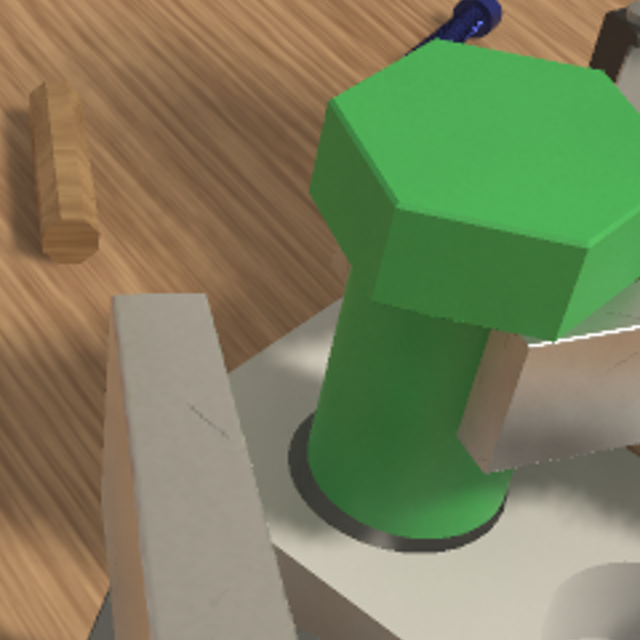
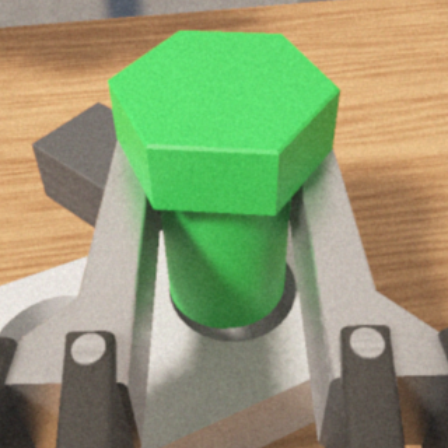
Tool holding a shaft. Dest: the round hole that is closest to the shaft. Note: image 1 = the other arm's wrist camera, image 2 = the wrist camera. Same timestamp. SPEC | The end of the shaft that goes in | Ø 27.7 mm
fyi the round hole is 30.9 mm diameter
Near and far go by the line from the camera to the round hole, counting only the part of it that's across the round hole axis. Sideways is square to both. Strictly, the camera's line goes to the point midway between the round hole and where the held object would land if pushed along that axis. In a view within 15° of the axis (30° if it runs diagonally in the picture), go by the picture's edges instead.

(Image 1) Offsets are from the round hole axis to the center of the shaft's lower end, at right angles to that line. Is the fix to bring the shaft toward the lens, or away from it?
Away from the lens, 1.1 mm.
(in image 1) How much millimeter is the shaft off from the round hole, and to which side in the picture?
1.0 mm to the right
